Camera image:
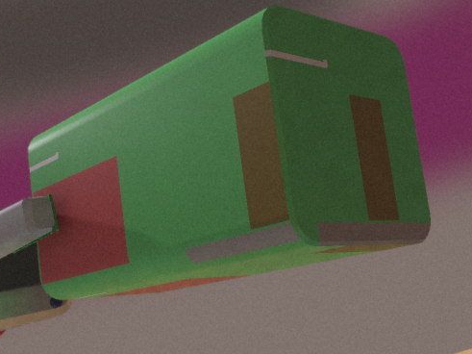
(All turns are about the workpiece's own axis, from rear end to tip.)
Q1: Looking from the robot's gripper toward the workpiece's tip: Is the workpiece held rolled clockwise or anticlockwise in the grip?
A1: anticlockwise
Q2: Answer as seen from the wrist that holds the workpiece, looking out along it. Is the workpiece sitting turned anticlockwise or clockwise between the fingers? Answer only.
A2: anticlockwise
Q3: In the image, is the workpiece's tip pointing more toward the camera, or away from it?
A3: toward
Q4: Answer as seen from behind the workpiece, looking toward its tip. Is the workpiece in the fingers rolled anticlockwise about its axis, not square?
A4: yes
